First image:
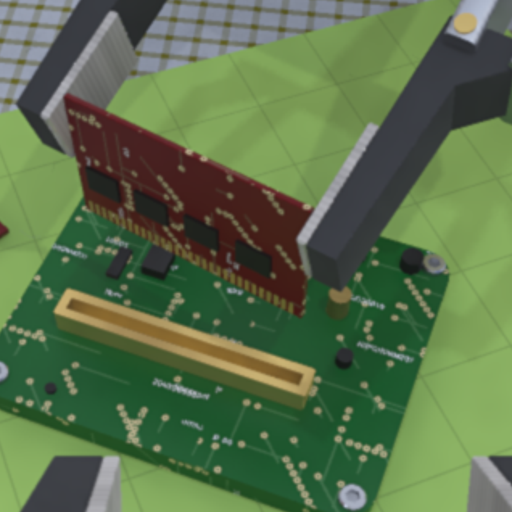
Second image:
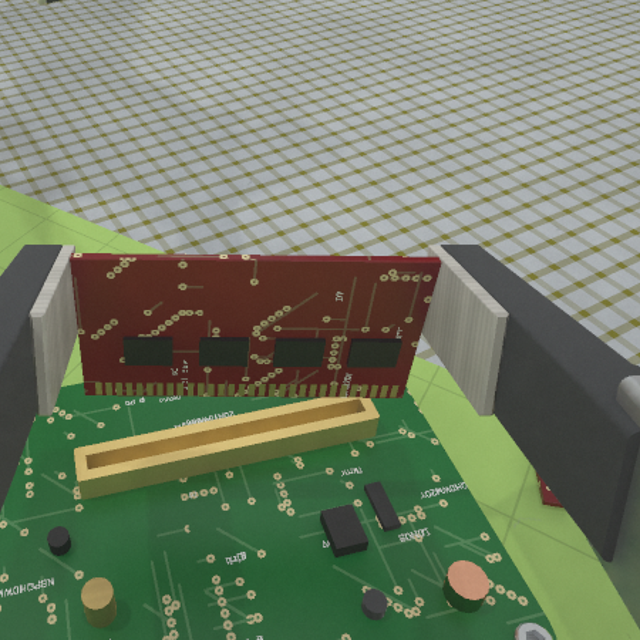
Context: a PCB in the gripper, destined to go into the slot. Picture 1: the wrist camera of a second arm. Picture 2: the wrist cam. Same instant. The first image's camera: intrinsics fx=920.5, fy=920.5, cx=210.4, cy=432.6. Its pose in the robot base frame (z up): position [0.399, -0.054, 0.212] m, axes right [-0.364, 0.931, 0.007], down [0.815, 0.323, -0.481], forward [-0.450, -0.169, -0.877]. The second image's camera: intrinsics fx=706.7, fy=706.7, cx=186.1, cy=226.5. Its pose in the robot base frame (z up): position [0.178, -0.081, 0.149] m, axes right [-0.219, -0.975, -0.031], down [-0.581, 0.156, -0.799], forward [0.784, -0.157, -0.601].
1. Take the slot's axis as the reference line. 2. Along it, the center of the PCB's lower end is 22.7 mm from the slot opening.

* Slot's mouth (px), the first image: [182, 340]
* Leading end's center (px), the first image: [191, 259]
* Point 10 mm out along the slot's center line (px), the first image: [181, 317]
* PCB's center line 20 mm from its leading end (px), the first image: [186, 200]
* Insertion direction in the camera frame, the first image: [-0.01, 0.48, 0.88]
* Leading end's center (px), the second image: [243, 394]
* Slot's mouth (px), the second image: [229, 432]
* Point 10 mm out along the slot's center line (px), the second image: [229, 404]
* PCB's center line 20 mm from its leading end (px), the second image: [250, 321]
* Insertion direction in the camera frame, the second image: [0.03, 0.80, 0.60]
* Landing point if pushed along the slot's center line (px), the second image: [241, 462]
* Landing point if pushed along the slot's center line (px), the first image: [192, 315]
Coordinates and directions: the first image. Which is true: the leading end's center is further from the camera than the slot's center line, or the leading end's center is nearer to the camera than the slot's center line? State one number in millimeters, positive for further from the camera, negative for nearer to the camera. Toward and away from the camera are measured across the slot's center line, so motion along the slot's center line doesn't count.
8
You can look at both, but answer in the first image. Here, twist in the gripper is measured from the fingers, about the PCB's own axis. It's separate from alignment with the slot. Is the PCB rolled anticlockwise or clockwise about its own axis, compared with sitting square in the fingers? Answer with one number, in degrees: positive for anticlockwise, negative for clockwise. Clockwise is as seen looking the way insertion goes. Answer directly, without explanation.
-0.1
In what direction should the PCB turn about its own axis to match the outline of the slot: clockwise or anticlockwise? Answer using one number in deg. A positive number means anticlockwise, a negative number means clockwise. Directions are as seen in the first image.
12.8
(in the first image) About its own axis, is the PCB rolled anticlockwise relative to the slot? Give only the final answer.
No
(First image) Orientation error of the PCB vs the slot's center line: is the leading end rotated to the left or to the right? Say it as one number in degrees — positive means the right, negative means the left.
2.2
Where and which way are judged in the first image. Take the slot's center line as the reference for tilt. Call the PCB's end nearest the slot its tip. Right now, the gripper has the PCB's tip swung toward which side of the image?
Right
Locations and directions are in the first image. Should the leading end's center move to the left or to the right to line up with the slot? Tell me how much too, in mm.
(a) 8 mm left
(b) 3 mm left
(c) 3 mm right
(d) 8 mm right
b
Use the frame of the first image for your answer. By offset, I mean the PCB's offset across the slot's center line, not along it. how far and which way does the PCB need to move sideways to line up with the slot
3 mm left
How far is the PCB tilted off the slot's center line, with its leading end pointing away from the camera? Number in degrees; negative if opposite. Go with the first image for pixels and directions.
-1.0
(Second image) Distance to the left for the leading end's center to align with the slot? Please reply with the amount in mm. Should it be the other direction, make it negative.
3
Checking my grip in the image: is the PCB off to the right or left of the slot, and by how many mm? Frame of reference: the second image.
Right, 3 mm
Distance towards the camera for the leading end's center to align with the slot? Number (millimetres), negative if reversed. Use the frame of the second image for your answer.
-8
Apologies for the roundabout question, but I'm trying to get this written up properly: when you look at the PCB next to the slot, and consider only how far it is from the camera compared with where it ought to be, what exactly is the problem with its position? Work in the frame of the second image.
It's too close to the camera
